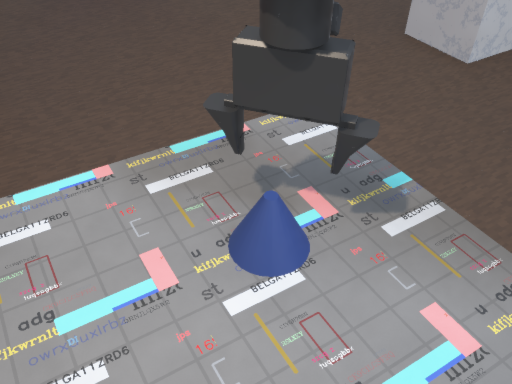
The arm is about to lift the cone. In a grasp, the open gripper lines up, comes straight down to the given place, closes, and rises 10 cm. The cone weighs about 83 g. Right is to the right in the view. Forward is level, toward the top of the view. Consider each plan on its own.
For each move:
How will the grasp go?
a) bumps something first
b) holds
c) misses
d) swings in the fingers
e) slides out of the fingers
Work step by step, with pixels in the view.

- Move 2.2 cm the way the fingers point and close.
Open fingertips: [242, 172] and [328, 190]
Their height above the table: 4.1 cm
Way in: clear.
Between the pads: nothing. They close 2.2 cm to the side of it.
Answer: c

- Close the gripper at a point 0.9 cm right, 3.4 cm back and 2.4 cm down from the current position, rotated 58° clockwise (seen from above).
Open fingertips: [283, 180] and [312, 242]
Their height above the table: 3.9 cm
Way in: clear.
Between the pads: nothing. They close 0.2 cm to the side of it.
Answer: c
